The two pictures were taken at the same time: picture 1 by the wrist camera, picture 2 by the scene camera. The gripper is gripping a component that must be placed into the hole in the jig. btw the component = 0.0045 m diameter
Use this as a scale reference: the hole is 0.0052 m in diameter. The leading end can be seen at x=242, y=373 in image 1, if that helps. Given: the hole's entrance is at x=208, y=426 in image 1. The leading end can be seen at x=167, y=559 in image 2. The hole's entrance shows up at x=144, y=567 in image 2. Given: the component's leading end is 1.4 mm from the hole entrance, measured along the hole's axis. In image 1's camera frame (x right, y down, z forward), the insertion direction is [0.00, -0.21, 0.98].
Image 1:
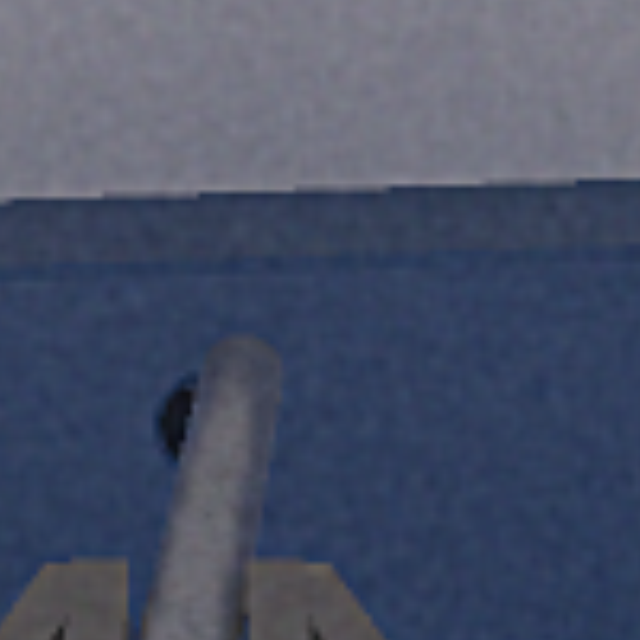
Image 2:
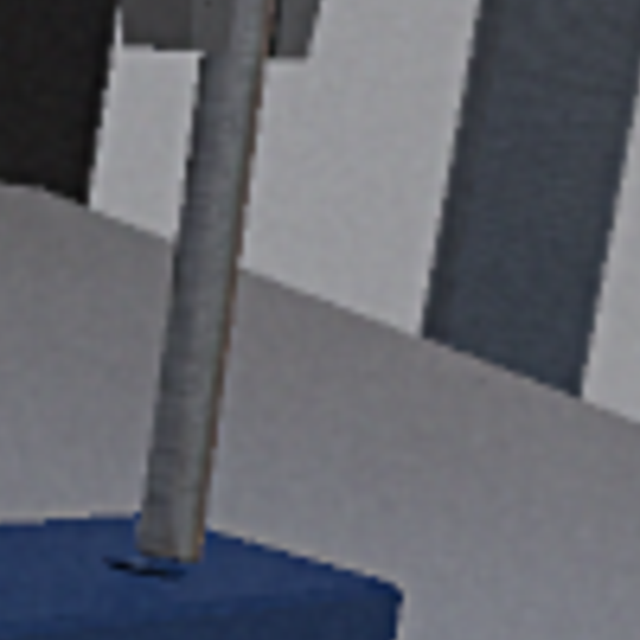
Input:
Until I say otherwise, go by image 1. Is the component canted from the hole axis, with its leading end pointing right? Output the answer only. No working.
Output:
yes

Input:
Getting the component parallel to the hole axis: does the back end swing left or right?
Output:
right

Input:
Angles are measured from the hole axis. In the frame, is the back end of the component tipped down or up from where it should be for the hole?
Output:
down

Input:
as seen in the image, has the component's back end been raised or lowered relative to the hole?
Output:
it's been lowered.

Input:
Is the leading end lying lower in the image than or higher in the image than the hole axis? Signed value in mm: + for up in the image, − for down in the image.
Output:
3.2
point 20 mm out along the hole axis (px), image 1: x=211, y=508
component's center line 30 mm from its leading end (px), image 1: x=206, y=555
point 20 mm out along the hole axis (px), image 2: x=192, y=276
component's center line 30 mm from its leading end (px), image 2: x=226, y=110
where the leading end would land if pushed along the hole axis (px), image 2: x=164, y=579
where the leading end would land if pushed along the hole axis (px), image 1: x=242, y=368
